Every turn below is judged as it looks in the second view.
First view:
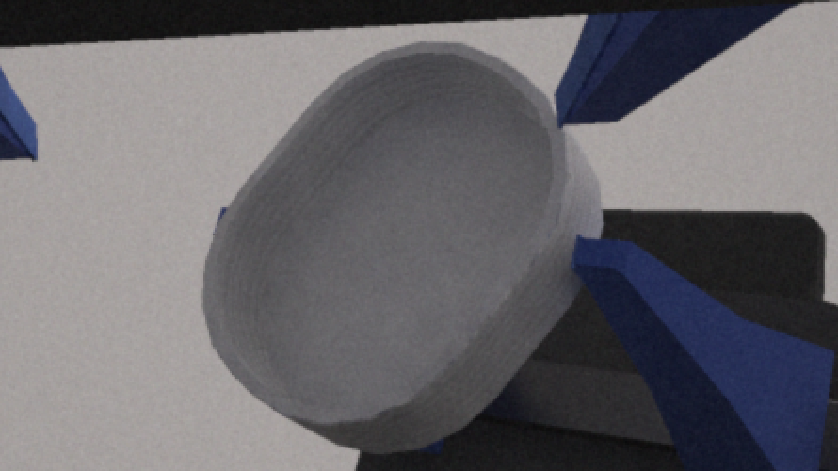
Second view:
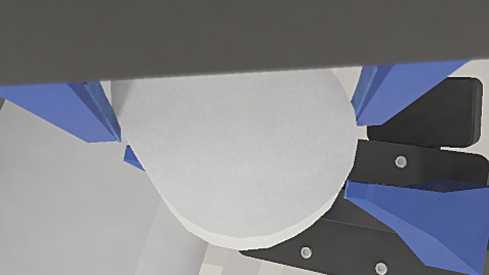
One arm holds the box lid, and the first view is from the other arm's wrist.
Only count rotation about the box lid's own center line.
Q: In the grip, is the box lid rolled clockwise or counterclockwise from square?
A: counterclockwise
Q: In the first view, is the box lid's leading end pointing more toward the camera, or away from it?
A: toward
